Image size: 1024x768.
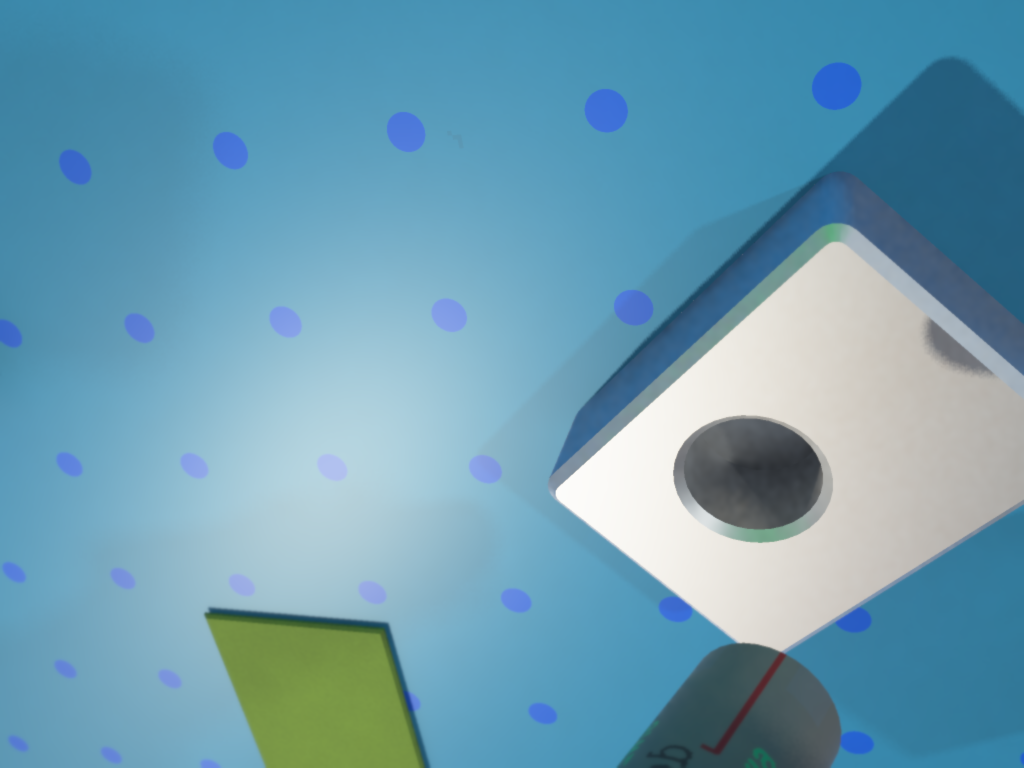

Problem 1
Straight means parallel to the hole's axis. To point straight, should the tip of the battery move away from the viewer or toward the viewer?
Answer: toward

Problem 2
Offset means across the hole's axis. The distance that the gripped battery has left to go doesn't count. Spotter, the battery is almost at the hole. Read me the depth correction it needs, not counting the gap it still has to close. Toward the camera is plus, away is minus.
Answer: +3 mm

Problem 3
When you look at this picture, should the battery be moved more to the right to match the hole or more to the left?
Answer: left

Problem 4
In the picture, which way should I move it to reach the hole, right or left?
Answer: left

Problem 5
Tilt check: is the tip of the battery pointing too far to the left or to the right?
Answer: right

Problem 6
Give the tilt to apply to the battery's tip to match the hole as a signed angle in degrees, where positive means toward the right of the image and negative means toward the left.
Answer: -17°

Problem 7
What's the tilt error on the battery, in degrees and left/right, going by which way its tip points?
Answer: 17° right
